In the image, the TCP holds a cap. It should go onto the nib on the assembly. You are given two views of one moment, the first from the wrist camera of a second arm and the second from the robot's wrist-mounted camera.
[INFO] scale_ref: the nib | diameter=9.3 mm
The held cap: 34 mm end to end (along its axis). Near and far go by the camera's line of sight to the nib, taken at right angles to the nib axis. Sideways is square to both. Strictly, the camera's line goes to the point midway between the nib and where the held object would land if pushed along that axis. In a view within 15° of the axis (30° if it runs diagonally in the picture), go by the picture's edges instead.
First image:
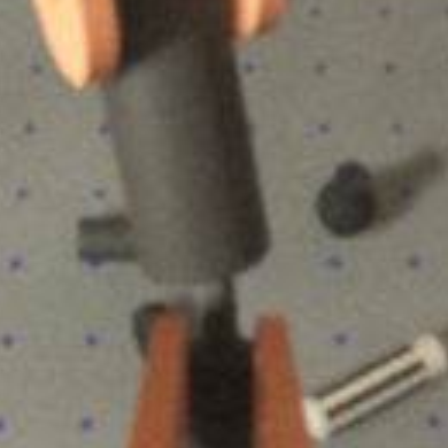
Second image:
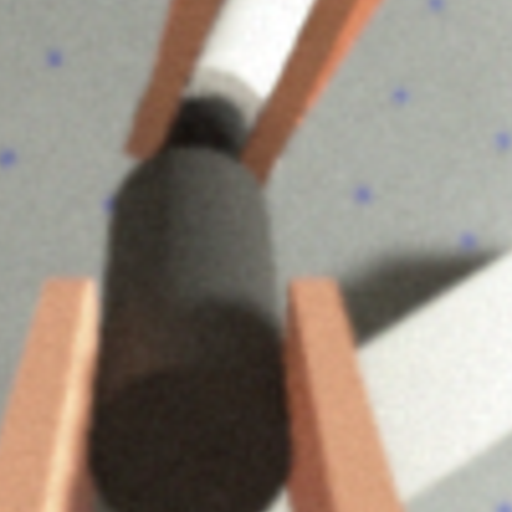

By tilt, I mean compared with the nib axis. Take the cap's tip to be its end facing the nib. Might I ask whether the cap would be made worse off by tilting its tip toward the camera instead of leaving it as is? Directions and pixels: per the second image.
Yes

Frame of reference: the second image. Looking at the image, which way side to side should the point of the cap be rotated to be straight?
Right

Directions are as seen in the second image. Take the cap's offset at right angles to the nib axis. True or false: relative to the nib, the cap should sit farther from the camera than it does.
True

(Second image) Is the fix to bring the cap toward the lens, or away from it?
Away from the lens, 3.0 mm.

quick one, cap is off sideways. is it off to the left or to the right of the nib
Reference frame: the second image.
to the right
